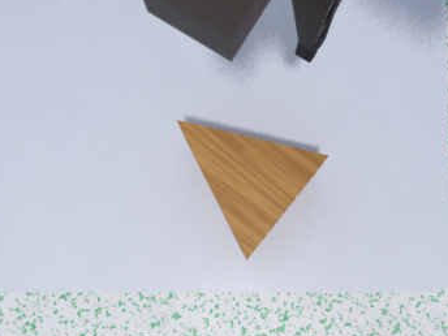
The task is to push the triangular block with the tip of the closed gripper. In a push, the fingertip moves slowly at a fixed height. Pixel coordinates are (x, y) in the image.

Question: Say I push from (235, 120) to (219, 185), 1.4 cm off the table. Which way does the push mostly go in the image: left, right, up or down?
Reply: down

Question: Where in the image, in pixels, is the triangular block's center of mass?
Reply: (250, 185)

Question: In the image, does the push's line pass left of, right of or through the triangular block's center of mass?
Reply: Left of it

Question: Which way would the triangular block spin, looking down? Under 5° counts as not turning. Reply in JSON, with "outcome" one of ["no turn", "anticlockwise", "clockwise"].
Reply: {"outcome": "anticlockwise"}
